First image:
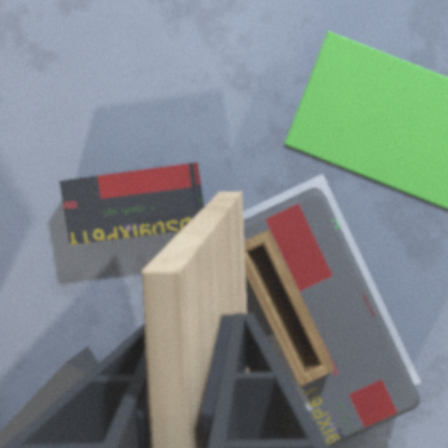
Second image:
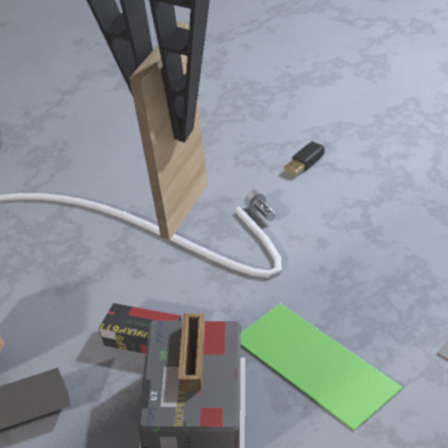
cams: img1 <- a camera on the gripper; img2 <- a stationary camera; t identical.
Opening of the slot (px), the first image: (284, 309)
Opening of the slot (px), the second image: (191, 344)
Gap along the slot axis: 77.1 mm
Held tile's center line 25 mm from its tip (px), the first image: (222, 309)
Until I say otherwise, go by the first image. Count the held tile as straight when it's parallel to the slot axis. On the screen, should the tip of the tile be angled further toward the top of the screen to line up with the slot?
No
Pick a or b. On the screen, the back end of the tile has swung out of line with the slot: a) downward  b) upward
a
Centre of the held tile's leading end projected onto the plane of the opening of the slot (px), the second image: (191, 317)
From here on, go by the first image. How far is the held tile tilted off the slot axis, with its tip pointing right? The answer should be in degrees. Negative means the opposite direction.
1
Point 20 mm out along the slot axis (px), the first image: (282, 320)
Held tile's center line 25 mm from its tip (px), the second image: (178, 171)
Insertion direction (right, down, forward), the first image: [0.03, -0.10, 1.00]
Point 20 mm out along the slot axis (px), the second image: (189, 320)
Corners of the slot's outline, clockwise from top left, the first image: (246, 252), (263, 244), (321, 365), (304, 373)
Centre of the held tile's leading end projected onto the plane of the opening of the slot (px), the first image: (253, 251)
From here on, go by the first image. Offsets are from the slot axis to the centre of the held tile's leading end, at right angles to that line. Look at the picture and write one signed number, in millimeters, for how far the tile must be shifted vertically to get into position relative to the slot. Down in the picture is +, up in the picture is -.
+18.6 mm
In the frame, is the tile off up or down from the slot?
up
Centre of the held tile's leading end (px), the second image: (184, 211)
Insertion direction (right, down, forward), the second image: [-0.01, 0.63, 0.78]
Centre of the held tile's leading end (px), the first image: (234, 283)
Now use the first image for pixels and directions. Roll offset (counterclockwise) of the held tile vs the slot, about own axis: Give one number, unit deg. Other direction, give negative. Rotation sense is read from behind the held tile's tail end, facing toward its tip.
-24
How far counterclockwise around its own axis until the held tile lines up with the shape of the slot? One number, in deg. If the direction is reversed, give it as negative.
24
